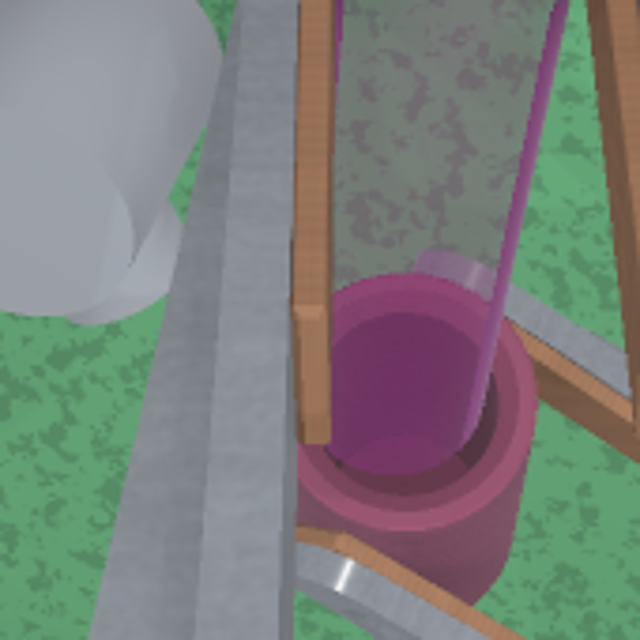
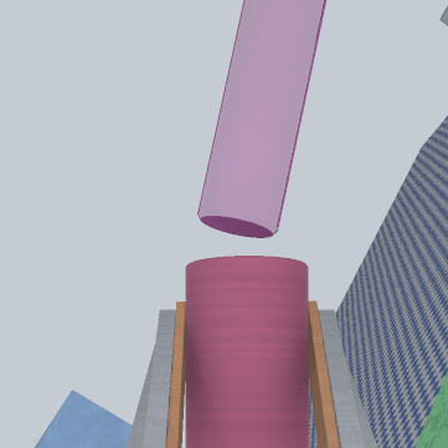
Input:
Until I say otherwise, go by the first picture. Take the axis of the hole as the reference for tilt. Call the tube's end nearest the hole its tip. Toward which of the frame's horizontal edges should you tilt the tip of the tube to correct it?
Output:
Toward the top edge
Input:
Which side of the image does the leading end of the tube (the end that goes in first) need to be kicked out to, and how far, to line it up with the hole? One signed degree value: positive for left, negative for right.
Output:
-4°
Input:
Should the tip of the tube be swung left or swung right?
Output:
It should be swung right.
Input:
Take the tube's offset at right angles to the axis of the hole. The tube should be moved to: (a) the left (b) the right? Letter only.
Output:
b
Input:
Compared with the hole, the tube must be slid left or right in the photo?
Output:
Right
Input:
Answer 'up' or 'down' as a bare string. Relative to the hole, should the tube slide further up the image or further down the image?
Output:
up
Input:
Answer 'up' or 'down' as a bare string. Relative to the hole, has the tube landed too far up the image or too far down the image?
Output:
down
